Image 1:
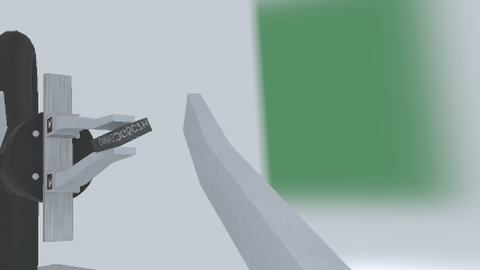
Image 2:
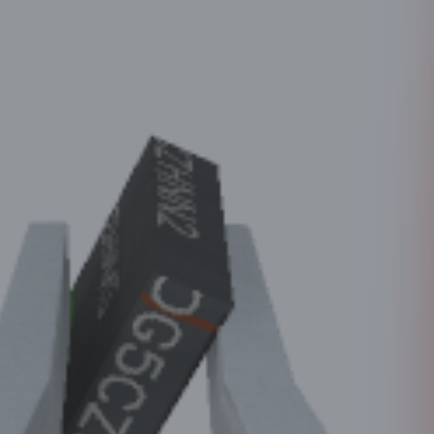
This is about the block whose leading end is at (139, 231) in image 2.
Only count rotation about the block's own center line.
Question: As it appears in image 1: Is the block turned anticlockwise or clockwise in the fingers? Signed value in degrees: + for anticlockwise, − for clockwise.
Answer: 25

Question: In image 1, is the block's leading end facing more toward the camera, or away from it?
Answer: toward
